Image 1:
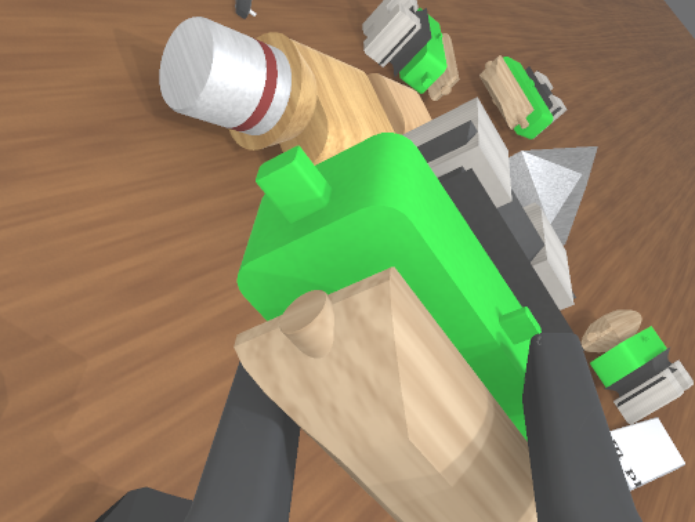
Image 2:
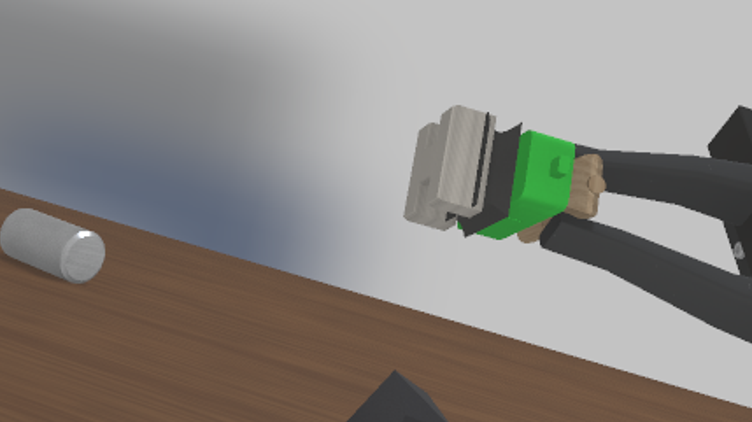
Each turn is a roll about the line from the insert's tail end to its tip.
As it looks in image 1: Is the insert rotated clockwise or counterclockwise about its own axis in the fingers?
Counterclockwise

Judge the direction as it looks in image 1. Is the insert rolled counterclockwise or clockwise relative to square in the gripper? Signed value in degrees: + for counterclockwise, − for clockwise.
+30.5
